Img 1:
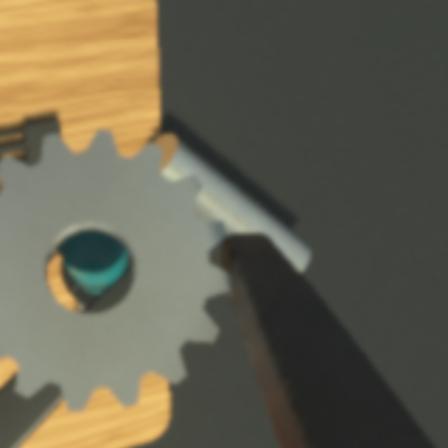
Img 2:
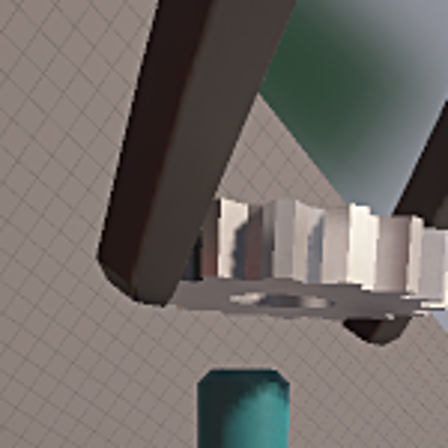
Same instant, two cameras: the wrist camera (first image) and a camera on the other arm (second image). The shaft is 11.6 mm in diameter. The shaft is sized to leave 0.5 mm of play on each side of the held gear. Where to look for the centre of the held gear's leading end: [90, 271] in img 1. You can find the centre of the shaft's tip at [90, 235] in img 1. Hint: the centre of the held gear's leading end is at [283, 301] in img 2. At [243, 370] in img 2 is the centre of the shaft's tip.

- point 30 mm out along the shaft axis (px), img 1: [82, 205]
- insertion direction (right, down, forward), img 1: [0.04, 0.14, 0.99]
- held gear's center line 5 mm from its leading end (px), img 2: [286, 258]
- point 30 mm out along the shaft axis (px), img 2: [244, 113]
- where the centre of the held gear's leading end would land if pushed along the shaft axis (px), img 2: [283, 369]
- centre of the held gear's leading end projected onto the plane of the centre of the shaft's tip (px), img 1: [92, 275]

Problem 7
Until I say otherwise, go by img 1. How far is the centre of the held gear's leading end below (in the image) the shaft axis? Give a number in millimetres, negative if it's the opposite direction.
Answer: 6

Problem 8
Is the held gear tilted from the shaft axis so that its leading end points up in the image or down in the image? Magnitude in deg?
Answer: up, 1°

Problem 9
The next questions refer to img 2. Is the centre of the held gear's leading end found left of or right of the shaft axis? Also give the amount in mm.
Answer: right, 5 mm

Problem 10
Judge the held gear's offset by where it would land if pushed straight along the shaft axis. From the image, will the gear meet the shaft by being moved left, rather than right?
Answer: Yes
